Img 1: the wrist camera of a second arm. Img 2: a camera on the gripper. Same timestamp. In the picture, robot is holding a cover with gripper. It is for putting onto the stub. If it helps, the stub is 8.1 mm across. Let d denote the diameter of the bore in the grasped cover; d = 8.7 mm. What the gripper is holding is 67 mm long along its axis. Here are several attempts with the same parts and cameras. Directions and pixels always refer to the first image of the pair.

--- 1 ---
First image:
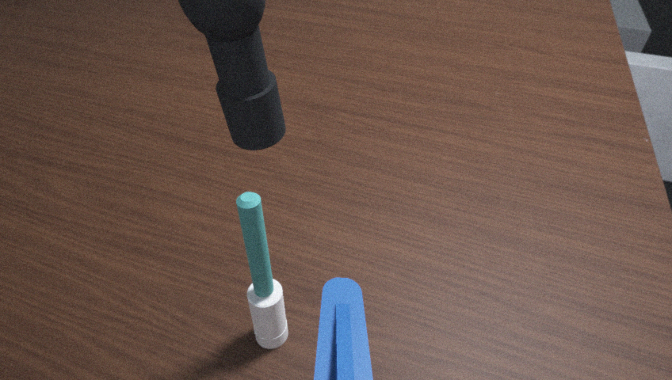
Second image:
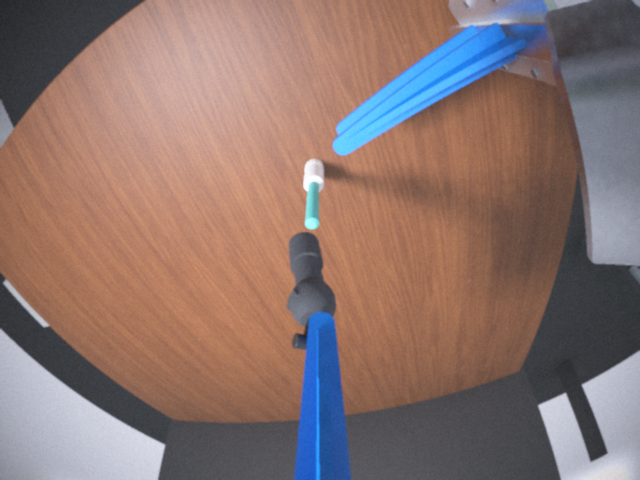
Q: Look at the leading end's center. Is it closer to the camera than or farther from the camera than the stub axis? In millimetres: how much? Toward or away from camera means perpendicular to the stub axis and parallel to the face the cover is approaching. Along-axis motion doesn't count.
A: 3 mm closer
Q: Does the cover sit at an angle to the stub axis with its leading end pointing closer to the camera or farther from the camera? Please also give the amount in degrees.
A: 5 degrees farther
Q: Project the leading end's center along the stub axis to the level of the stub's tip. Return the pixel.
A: (267, 198)
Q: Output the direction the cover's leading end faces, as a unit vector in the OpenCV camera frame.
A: [0.07, 0.67, 0.74]

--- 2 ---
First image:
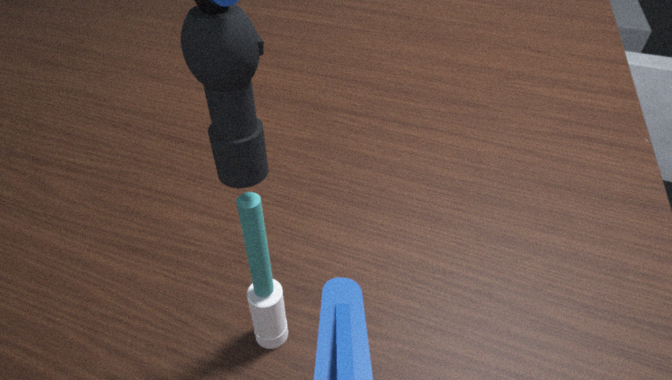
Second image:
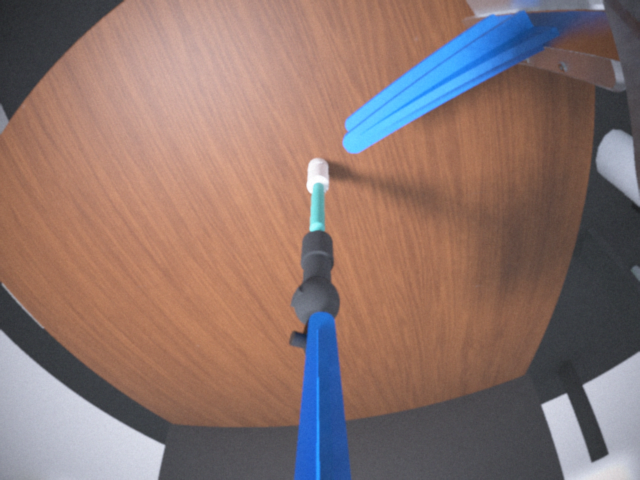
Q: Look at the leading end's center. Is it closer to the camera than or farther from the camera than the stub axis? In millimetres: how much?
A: 0 mm
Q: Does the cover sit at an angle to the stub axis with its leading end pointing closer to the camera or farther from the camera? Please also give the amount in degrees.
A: 0 degrees
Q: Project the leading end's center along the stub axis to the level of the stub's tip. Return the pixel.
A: (247, 196)
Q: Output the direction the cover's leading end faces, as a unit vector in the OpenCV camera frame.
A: [-0.01, 0.75, 0.67]

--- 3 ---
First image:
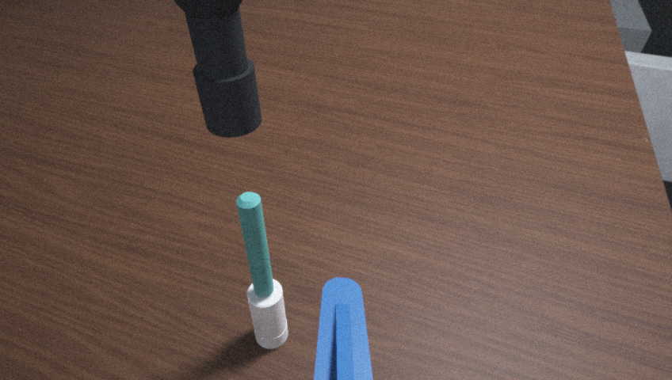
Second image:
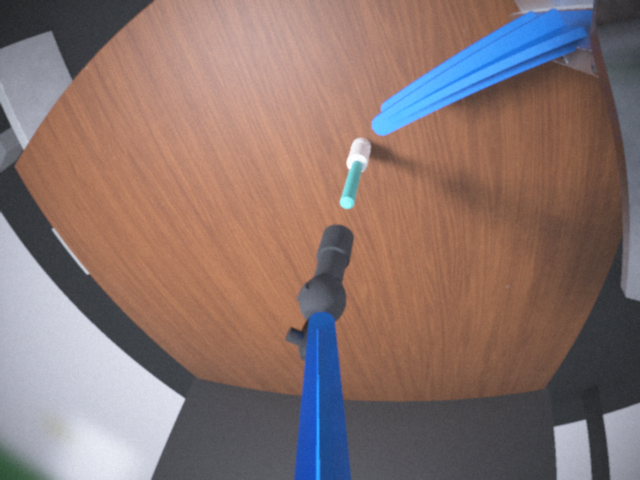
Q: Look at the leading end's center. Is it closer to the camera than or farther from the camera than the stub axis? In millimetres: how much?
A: 0 mm
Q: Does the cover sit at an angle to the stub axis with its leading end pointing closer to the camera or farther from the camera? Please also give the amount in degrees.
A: 1 degree farther
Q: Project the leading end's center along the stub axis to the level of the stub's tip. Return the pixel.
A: (247, 196)
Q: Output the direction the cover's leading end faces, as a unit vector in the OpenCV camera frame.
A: [0.00, 0.74, 0.68]
